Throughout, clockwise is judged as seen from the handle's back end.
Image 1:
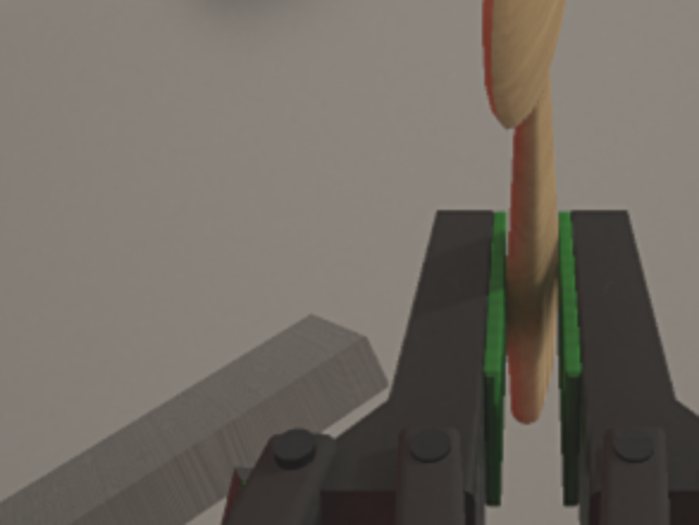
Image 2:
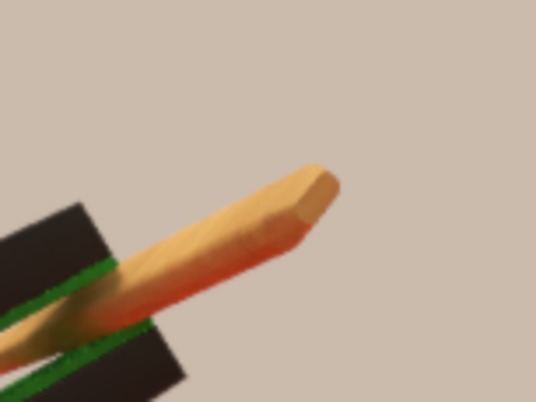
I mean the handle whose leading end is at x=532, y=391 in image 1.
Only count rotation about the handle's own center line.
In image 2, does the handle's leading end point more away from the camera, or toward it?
toward
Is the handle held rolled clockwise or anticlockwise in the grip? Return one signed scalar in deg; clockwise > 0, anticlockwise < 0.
15
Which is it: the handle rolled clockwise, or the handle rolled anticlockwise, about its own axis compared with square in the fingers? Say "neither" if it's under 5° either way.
clockwise
